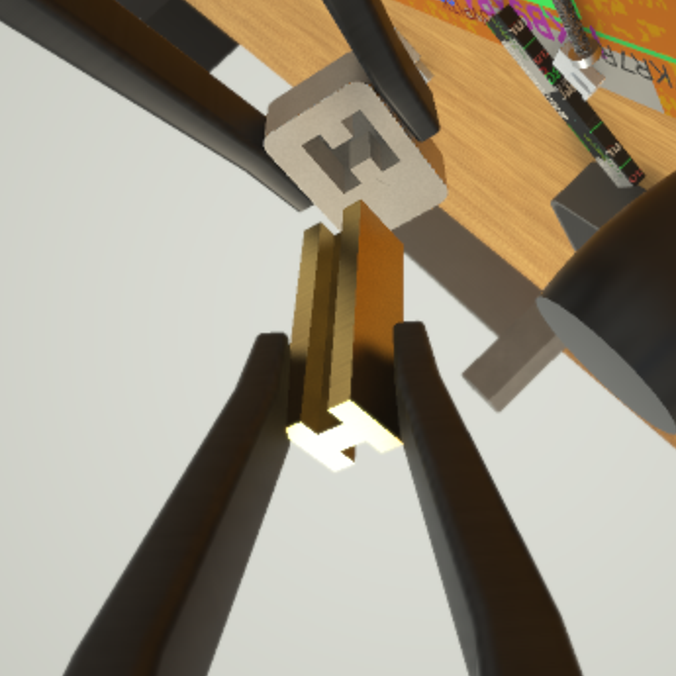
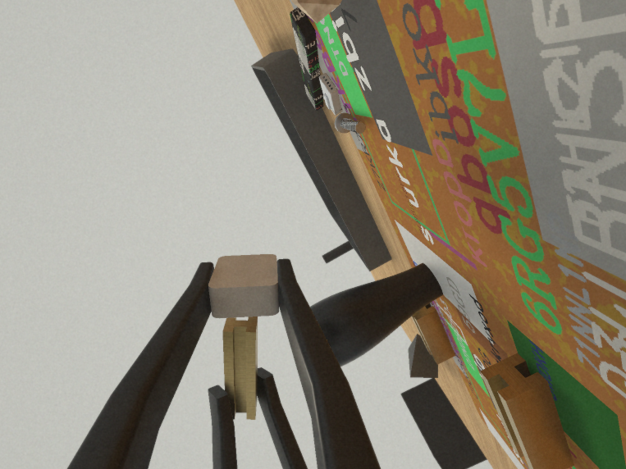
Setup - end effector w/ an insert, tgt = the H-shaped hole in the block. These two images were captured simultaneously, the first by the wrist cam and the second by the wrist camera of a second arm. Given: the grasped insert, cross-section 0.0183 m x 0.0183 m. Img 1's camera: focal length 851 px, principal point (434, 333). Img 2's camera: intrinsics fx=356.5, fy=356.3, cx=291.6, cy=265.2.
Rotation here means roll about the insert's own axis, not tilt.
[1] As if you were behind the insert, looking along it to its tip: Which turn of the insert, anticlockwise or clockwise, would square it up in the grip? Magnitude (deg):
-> 31 deg clockwise
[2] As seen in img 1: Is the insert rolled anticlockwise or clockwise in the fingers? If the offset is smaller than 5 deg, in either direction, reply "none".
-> anticlockwise
